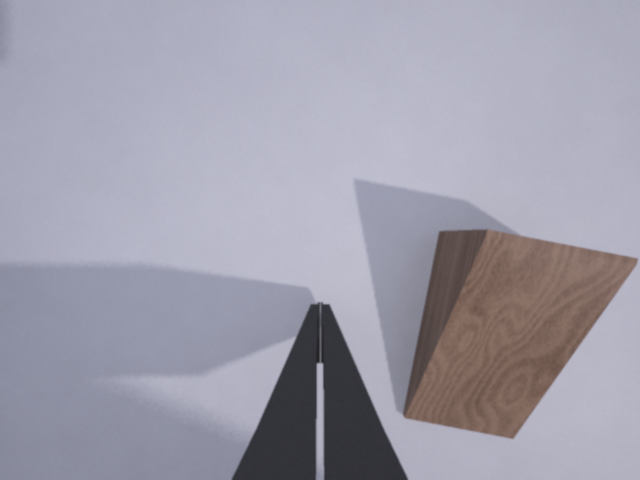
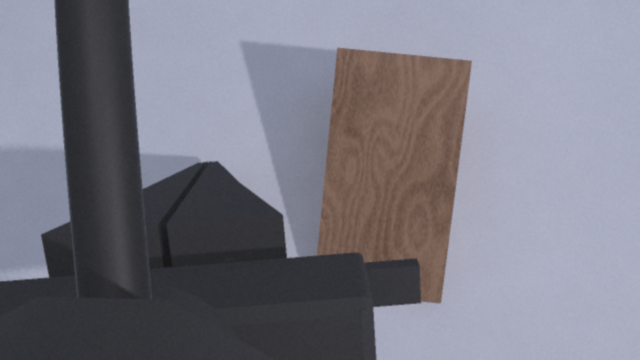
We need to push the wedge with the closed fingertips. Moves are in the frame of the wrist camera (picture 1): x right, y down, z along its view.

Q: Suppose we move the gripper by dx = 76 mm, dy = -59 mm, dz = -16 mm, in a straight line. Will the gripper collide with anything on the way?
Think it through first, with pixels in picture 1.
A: Path of the gripper's tip: (320, 314) to (520, 168)
Height above the table: 5 mm to 20 mm
After 49 mm, a finger hits the wedge at (454, 307).
Answer: Yes.
